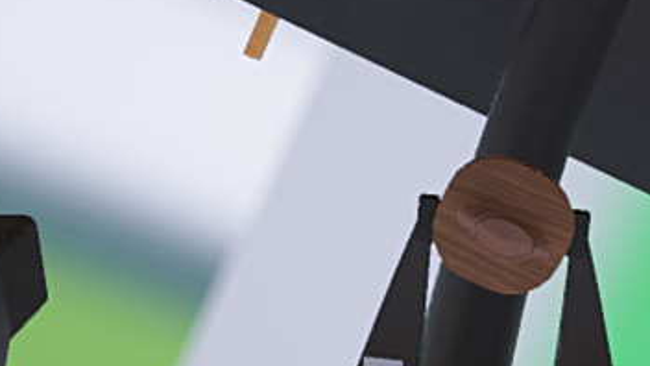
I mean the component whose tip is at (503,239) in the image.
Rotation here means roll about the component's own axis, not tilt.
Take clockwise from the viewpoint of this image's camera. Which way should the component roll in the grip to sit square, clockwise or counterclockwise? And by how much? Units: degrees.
counterclockwise, 19°
